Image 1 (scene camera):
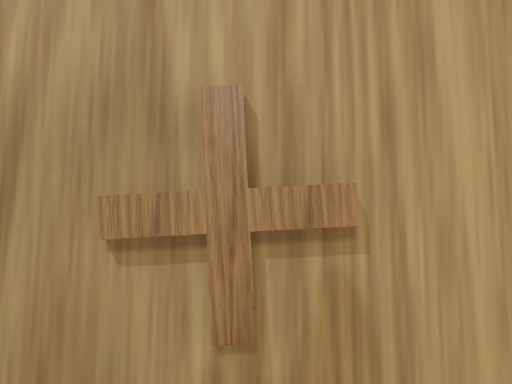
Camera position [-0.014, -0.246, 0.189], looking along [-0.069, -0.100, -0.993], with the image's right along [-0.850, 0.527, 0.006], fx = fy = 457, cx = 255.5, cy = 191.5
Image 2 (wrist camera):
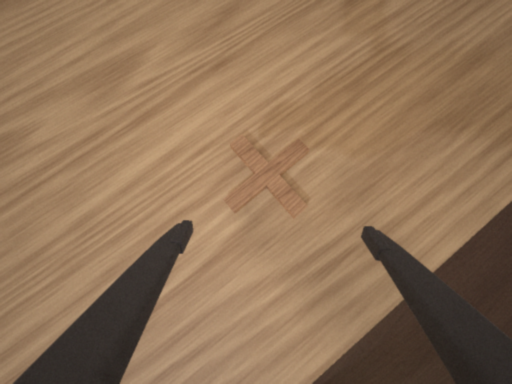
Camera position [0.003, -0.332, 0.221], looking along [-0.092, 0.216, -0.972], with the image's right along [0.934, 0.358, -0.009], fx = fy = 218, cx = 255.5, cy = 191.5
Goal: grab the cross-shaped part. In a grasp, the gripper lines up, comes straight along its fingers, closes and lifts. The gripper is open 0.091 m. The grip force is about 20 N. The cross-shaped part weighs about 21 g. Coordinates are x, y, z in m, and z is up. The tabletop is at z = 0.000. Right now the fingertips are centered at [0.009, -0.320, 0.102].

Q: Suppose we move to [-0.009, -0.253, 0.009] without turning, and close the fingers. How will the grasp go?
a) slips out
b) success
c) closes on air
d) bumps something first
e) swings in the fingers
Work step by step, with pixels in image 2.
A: Open fingertips: [230, 165] and [318, 168]
Their height above the table: 0.009 m
Way in: clear.
The fingers overlap it by 0.004 m from their tips.
They meet a corner or a slope.
That's too steep for friction to hold.
Answer: a
